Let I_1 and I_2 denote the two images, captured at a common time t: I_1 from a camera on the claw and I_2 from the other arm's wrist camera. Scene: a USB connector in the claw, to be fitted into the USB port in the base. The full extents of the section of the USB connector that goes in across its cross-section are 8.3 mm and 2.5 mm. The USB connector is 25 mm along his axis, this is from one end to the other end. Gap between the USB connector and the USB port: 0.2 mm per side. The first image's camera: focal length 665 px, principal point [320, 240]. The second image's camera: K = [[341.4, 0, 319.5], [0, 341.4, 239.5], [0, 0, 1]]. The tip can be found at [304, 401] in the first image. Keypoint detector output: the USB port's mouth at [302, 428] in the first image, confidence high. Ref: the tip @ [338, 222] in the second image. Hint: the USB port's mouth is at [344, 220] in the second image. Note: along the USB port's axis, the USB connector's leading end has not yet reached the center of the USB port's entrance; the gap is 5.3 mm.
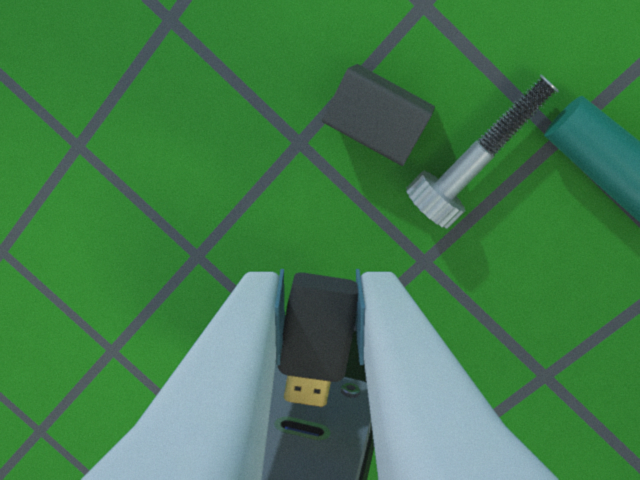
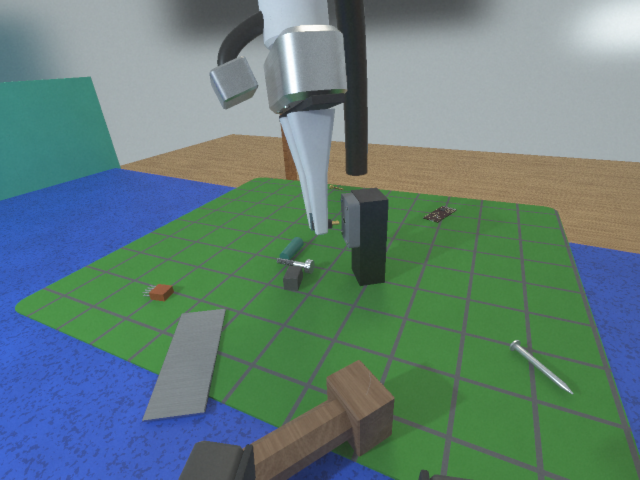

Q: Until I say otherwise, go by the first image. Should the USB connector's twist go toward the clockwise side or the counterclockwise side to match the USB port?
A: clockwise
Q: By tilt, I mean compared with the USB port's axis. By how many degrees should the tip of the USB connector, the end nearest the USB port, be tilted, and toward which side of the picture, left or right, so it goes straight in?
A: 2° to the right
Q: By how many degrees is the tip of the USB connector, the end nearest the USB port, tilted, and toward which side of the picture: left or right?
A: 2° to the left
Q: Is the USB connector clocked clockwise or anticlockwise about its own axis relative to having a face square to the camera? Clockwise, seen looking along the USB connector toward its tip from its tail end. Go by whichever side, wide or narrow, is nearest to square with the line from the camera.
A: anticlockwise
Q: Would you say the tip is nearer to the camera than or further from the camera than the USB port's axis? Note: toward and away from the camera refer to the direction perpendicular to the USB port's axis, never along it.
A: further
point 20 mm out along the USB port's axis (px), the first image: [314, 336]
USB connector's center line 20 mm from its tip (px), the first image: [321, 307]
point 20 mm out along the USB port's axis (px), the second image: [323, 223]
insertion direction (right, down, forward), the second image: [0.98, -0.12, 0.13]
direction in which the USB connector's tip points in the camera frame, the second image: [0.99, -0.12, 0.08]
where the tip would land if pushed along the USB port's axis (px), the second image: [344, 221]
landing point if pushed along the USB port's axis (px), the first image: [301, 424]
